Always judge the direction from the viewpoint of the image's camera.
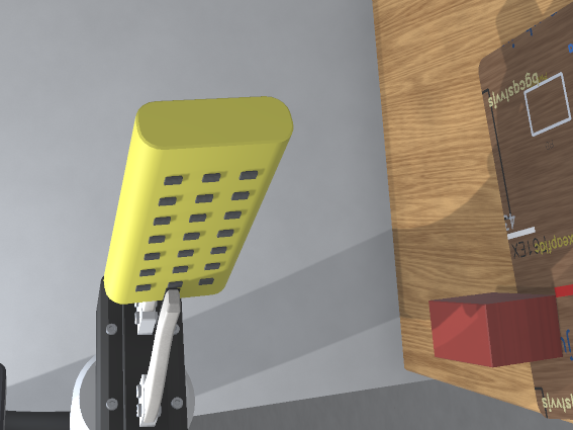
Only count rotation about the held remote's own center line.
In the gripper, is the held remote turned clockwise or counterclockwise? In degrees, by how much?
7° counterclockwise
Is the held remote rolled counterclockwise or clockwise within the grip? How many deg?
7° counterclockwise
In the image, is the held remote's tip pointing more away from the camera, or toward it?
Toward
